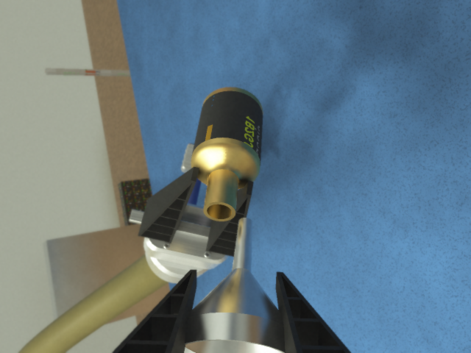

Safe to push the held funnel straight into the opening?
Not yet. Swing the held funnel's tail end 2° away from the camera, pivoting on its leading end. Move the held funnel 14.0 mm left and 5.4 mm towards the camera. Then slide it straight in.
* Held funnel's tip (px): (245, 221)
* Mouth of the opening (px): (219, 211)
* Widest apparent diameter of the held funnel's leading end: 14 px
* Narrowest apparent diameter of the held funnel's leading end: 8 px
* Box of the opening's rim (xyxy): [207, 204, 231, 219]
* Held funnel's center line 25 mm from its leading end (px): (242, 263)
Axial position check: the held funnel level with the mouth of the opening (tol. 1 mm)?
Yes
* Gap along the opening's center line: 0.7 mm
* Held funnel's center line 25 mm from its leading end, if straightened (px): (242, 264)
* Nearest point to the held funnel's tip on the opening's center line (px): (219, 213)
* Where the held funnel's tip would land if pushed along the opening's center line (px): (245, 220)
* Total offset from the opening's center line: 15.0 mm
